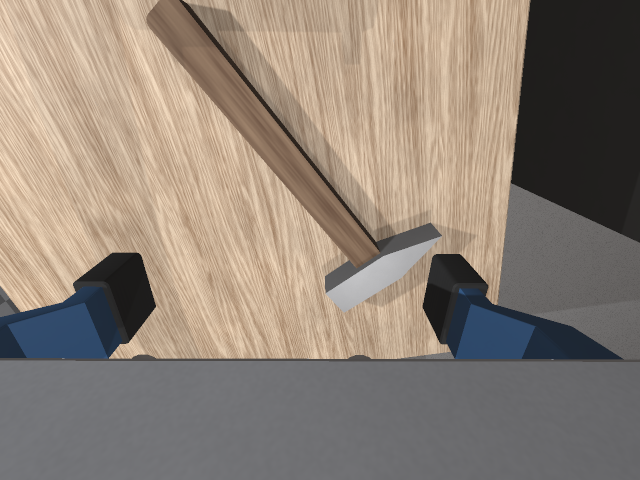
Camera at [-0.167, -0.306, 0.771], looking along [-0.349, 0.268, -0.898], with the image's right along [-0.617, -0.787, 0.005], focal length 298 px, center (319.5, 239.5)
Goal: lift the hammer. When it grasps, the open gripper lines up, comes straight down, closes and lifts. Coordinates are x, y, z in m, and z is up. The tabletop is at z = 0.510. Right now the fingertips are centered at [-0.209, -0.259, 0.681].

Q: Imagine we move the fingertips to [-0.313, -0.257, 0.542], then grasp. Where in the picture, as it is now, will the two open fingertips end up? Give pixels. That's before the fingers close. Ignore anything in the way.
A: [320, 272] and [431, 272]

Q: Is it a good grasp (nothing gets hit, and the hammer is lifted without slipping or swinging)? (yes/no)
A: no

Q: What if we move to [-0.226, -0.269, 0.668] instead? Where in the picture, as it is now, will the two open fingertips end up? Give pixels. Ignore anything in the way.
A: [213, 280] and [457, 281]

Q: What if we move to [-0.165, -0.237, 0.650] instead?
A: [68, 200] and [306, 202]
